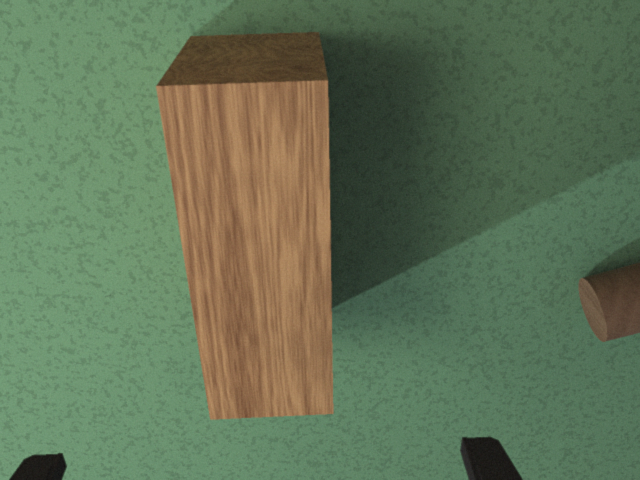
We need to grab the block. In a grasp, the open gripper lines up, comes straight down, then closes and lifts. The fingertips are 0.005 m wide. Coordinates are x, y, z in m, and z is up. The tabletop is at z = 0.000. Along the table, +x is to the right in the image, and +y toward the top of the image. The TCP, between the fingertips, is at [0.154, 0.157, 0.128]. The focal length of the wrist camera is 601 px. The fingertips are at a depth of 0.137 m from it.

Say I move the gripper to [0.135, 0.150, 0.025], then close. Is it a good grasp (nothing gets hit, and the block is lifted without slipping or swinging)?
Yes.

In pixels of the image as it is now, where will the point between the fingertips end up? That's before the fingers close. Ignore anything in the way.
[227, 244]

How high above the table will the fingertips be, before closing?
0.025 m

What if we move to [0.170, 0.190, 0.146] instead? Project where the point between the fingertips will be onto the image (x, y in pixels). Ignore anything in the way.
[345, 400]

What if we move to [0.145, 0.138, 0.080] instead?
[244, 369]

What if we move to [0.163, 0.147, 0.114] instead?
[301, 432]

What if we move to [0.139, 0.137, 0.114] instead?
[212, 460]

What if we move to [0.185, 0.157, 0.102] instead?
[385, 368]

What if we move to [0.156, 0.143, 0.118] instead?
[274, 454]

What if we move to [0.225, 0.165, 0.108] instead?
[545, 354]

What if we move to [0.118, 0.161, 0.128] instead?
[100, 444]
